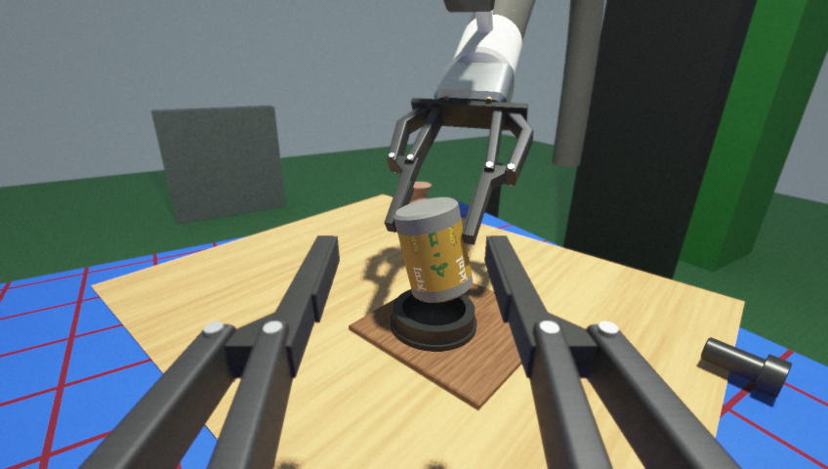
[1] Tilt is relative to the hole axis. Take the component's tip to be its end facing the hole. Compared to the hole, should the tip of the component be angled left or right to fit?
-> Left.
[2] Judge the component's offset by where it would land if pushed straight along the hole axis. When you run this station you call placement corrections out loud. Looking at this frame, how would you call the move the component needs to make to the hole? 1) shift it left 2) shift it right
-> 1
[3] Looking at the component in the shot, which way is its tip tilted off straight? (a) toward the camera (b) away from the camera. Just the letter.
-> a
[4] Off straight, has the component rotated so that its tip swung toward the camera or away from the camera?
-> Toward the camera
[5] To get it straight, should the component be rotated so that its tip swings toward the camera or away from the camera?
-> Away from the camera
